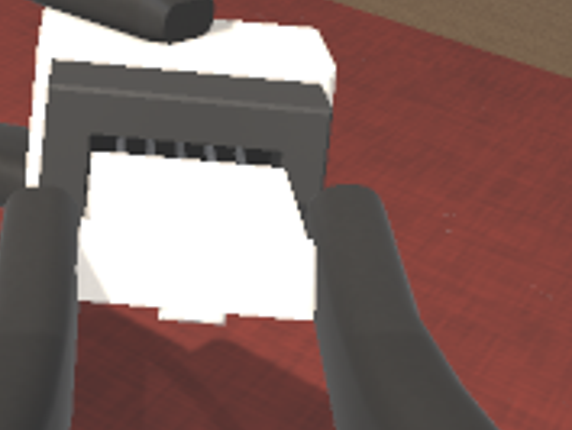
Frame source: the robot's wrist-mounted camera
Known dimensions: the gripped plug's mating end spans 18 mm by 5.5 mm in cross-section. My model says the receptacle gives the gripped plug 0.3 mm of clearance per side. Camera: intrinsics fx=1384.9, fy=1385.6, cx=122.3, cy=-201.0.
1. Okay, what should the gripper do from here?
It's lined up and straight, so slide it straight in.
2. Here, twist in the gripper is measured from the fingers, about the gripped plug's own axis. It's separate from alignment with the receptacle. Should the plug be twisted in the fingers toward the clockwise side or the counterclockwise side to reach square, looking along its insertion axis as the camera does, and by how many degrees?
the counterclockwise side, 6 degrees
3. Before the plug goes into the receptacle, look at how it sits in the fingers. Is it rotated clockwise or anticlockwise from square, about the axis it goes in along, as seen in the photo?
It's rotated clockwise from square.
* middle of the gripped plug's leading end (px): (185, 186)
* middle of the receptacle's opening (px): (183, 173)
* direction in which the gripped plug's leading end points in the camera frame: [-0.01, -0.12, 0.99]
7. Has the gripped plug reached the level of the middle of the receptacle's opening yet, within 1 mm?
no
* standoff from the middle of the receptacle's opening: 3.5 mm
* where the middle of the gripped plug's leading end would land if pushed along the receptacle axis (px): (183, 172)
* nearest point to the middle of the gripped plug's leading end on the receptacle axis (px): (185, 187)
